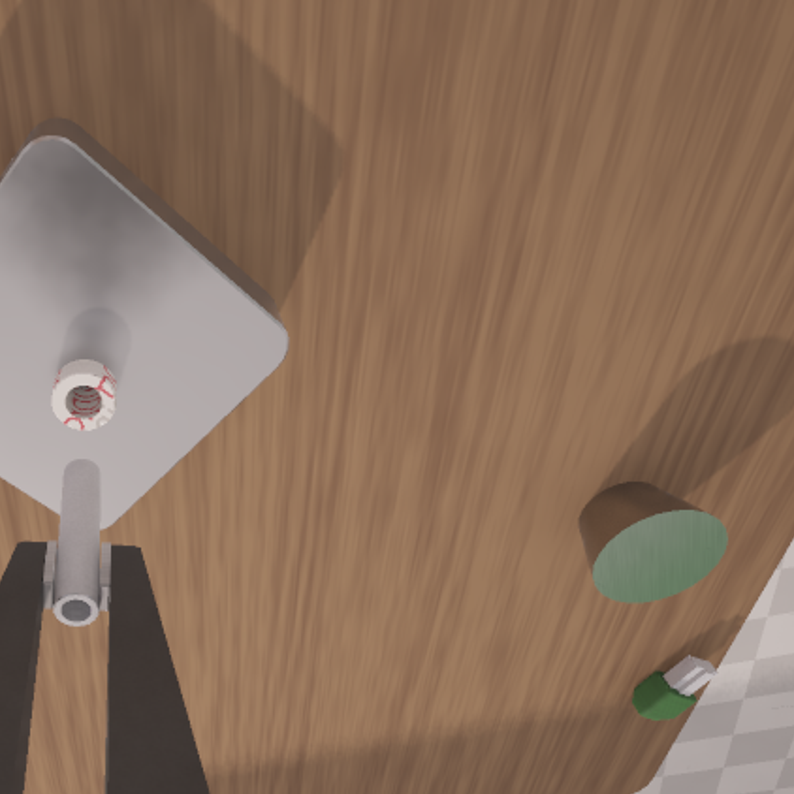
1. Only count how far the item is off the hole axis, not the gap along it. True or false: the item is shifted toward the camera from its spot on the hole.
False
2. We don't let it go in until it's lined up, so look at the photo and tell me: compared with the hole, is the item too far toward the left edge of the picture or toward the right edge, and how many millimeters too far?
Toward the right edge, 1.1 mm
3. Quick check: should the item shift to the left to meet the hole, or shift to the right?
It should shift to the left.
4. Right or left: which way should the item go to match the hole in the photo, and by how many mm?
Left, 1.1 mm
